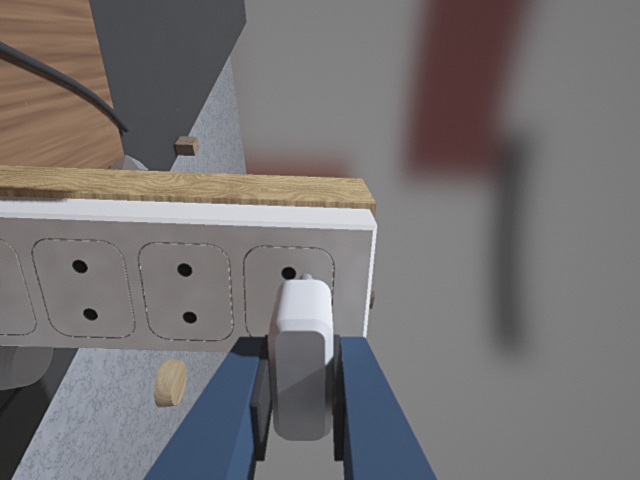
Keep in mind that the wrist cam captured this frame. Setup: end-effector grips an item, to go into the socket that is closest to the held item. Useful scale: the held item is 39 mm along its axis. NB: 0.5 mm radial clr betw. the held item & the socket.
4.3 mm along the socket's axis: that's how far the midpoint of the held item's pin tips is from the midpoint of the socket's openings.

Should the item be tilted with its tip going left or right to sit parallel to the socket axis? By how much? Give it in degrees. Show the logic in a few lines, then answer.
Tip at (306, 303)
30 mm back along its center line: (302, 362)
If it were straight, that would be at (302, 362)
The difference has a component of 0.3 px right
At about 3.77 px/mm, that's 0.3 / 3.77 = 0.1 mm
Its back end leans asin(0.1 / 30) = 0° that way
Final answer: 0°
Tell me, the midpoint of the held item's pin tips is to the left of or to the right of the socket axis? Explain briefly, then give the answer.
Tip at (306, 303), socket at (288, 297)
Gap along the axis ≈ 4.3 mm
Pushed straight in, it lands at (306, 297)
Its miss has a component of 18.0 px right
Scale that way ≈ 2.83 px/mm
Offset = 18.0 / 2.83 = 6.4 mm
Final answer: Right
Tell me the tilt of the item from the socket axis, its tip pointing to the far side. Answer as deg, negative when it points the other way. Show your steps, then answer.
Tip at (306, 303)
30 mm back along its center line: (302, 362)
If it were straight, that would be at (302, 362)
The difference has a component of 0.2 px to the far side
At about 3.08 px/mm, that's 0.2 / 3.08 = 0.1 mm
Its back end leans asin(0.1 / 30) = 0° that way
Final answer: 0
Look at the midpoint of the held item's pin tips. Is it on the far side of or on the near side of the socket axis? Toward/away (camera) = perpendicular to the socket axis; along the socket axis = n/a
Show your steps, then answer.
Tip at (306, 303), socket at (288, 297)
Gap along the axis ≈ 4.3 mm
Pushed straight in, it lands at (306, 297)
Its miss has a component of 2.3 px to the near side
Scale that way ≈ 2.48 px/mm
Offset = 2.3 / 2.48 = 0.9 mm
Final answer: Near side
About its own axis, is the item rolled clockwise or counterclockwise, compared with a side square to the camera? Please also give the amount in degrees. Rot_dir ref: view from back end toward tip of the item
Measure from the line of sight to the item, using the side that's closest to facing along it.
Counterclockwise, 4°
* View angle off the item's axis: 31°
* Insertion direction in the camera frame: [0.00, -0.35, 0.94]
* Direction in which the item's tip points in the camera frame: [0.00, -0.36, 0.93]
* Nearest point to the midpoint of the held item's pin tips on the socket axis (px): (287, 304)
